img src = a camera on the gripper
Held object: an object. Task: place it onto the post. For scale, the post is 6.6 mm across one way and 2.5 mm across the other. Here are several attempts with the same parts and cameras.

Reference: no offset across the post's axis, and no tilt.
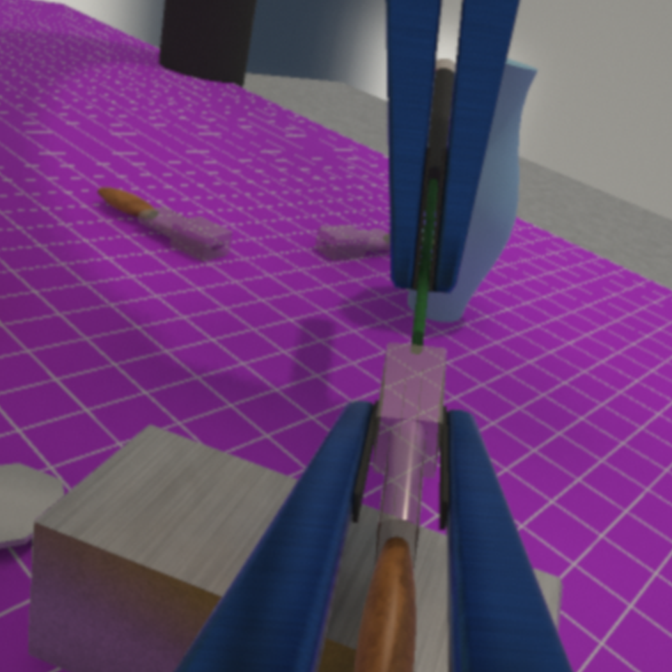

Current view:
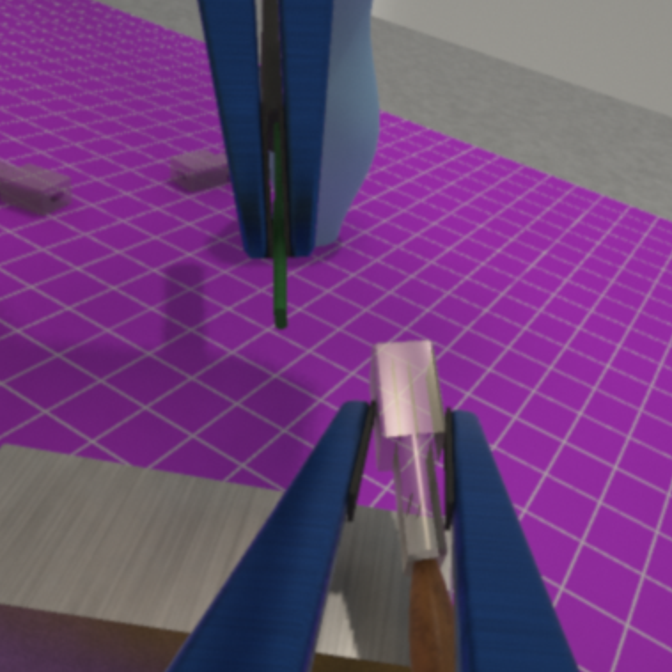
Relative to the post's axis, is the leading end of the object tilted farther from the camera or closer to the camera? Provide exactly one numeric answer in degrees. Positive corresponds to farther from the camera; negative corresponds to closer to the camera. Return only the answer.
-6
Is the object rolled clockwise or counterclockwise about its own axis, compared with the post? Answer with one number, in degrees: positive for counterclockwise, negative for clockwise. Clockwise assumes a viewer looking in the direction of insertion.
0
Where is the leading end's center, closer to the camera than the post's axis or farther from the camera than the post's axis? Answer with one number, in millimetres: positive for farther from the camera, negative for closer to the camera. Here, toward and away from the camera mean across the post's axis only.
0.8
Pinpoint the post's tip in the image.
[280, 318]
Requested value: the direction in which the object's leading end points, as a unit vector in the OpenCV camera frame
[-0.15, -0.81, 0.57]
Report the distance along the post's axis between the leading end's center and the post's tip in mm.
12.4 mm

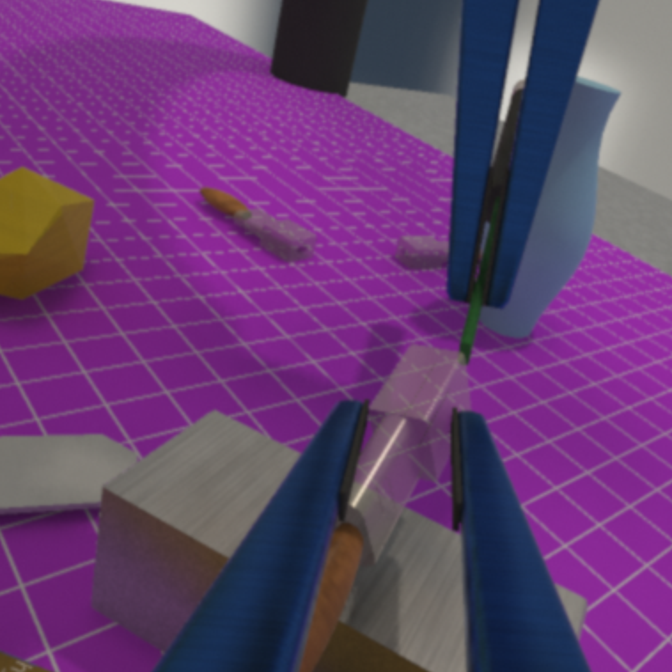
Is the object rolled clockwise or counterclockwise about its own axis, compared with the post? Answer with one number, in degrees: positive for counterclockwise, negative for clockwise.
11
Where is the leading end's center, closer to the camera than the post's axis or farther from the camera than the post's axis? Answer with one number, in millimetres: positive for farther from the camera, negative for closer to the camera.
-4.1
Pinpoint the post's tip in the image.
[464, 354]
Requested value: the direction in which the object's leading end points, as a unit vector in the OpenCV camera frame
[0.36, -0.55, 0.76]
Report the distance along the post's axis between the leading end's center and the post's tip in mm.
12.2 mm

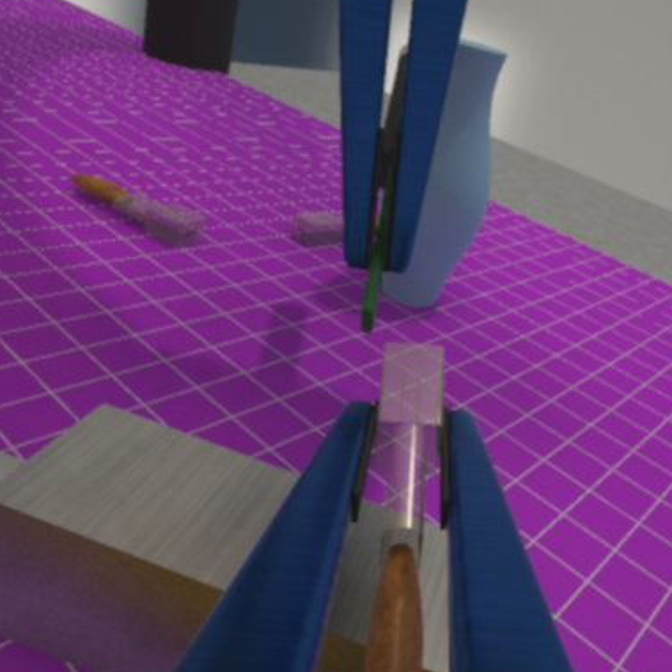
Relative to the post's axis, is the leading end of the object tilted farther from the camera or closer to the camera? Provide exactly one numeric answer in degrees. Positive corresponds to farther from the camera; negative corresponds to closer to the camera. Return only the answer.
-3
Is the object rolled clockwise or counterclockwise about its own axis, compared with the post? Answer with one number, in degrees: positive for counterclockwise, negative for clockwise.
0
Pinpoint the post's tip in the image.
[367, 321]
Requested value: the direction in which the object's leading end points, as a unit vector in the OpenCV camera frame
[0.00, -0.67, 0.74]
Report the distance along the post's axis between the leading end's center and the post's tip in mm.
12.4 mm

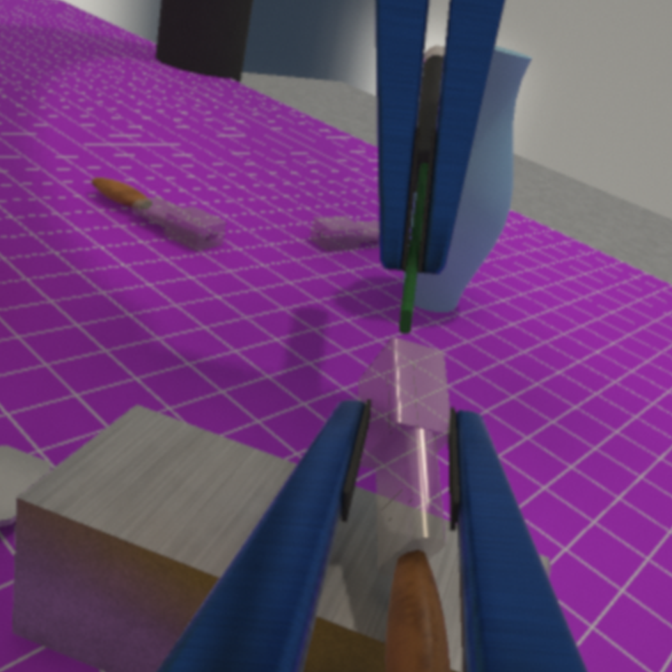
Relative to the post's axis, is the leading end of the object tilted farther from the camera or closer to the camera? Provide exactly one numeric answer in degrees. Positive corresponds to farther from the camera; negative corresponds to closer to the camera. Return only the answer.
-8
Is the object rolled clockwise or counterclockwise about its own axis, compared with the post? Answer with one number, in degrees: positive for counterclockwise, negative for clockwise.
-24
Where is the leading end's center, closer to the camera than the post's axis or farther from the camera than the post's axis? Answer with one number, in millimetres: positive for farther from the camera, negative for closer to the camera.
1.9
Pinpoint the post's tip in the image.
[405, 322]
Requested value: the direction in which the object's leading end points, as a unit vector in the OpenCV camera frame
[-0.10, -0.73, 0.68]
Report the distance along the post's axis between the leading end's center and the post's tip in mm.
10.6 mm

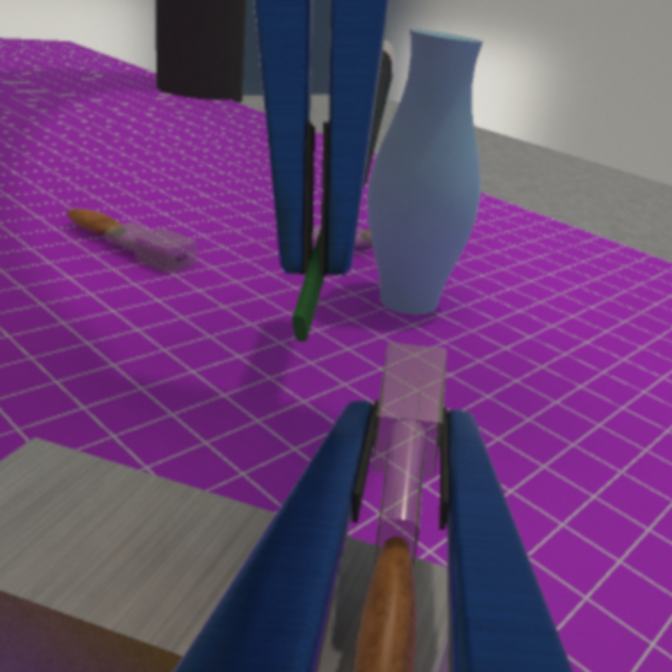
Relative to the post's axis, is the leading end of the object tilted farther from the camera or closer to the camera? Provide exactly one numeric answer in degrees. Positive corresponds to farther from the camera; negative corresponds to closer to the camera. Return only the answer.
0
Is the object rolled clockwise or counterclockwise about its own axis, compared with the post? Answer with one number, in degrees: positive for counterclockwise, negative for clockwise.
-7
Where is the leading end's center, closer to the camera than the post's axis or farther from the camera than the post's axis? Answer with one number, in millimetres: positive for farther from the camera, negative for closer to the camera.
3.8
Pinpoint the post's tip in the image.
[299, 329]
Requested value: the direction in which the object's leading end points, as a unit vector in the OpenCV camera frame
[0.03, -0.62, 0.78]
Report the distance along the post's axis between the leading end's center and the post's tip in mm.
2.3 mm

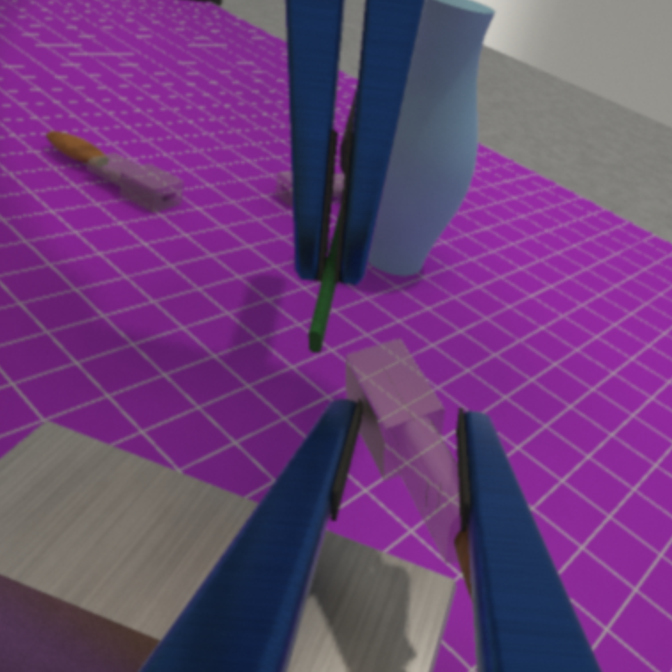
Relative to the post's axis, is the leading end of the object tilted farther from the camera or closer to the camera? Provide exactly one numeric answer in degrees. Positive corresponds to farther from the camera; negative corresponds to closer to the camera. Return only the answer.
10
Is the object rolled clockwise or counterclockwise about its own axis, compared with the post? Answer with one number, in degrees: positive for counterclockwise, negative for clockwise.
0
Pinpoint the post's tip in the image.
[314, 342]
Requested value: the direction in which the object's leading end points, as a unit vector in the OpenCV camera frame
[-0.46, -0.61, 0.64]
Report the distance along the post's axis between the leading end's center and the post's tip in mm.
5.9 mm

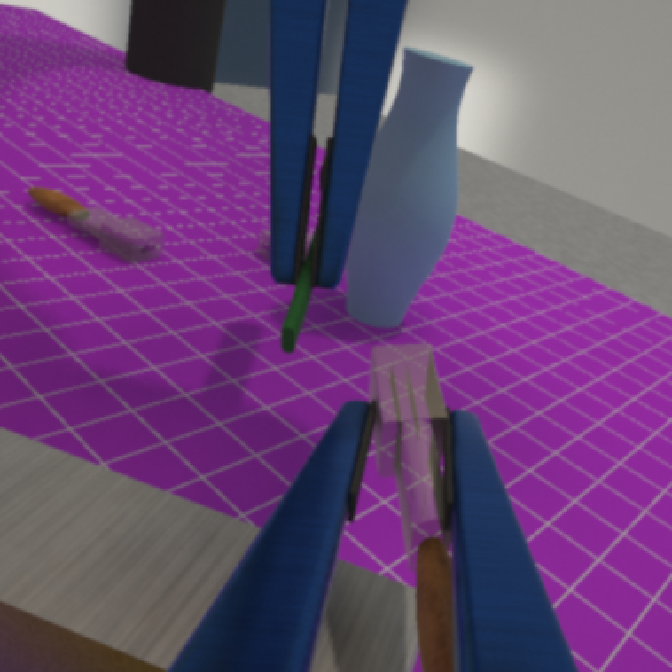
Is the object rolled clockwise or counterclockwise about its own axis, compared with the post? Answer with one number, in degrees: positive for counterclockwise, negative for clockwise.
0
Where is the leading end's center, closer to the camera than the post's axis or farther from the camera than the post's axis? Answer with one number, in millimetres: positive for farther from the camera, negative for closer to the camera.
0.9
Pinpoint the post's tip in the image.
[287, 340]
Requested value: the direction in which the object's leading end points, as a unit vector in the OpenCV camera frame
[-0.19, -0.63, 0.75]
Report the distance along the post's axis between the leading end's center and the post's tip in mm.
1.5 mm
